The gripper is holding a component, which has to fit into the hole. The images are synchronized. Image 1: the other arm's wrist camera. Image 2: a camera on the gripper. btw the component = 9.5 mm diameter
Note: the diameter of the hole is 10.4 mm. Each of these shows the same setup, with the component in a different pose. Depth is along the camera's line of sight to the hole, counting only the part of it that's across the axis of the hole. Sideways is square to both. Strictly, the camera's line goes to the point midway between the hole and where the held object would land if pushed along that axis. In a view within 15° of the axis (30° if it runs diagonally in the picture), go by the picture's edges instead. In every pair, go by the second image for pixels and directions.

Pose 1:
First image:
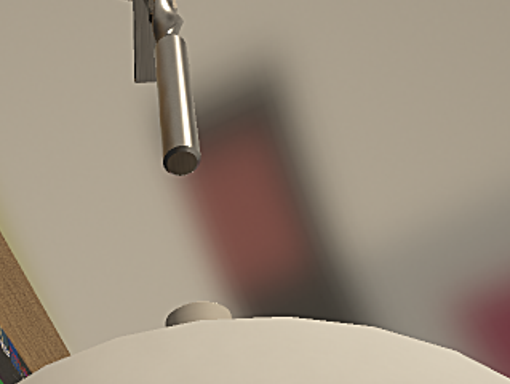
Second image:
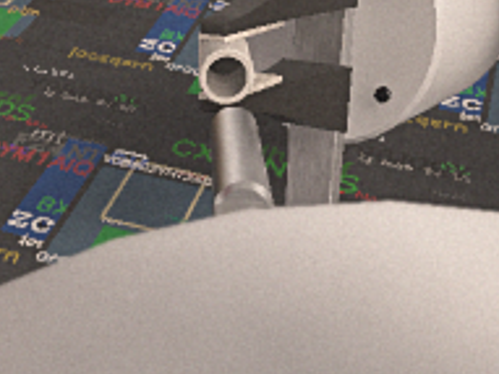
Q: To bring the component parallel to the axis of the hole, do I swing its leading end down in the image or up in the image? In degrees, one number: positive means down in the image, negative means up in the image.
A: 0
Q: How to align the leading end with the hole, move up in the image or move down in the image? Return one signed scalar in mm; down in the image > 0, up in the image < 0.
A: 0.0
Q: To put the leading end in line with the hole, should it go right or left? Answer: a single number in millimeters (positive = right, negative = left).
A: 0.0
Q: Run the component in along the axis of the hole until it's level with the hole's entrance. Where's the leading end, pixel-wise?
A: (226, 77)

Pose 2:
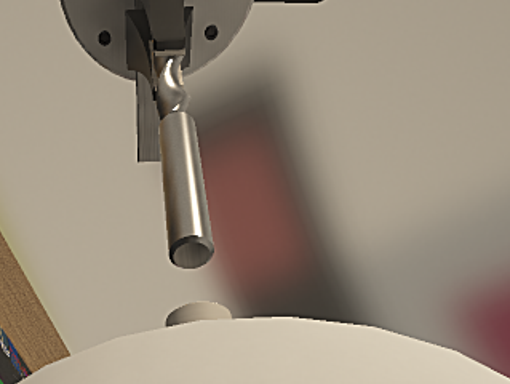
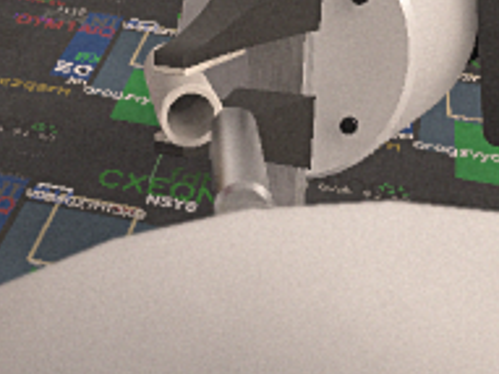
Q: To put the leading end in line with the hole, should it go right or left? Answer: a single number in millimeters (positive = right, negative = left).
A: -6.6
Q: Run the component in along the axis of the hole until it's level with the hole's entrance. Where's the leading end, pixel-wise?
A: (225, 115)
